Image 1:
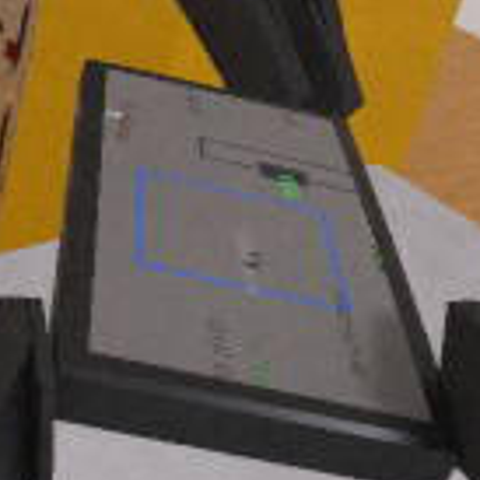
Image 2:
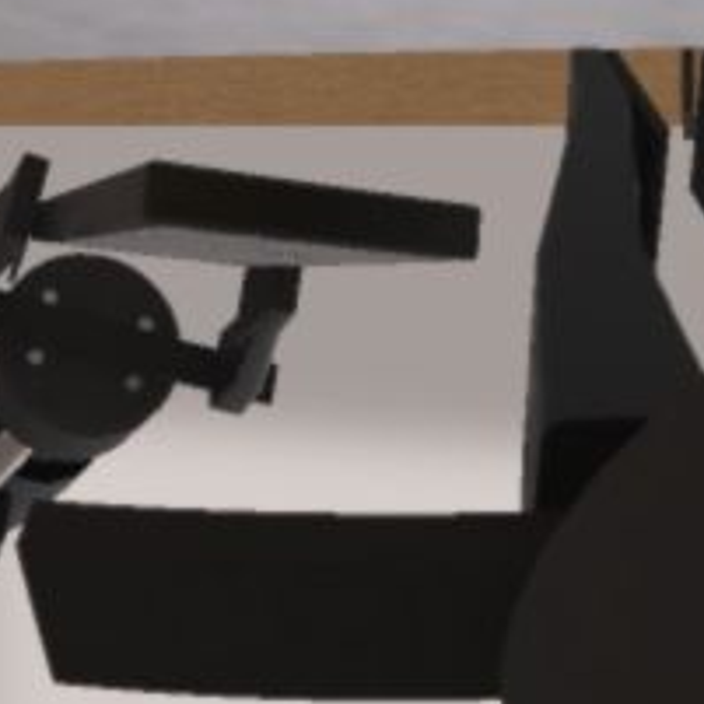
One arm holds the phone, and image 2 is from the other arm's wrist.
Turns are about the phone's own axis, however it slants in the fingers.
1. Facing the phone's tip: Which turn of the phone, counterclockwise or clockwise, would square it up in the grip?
clockwise
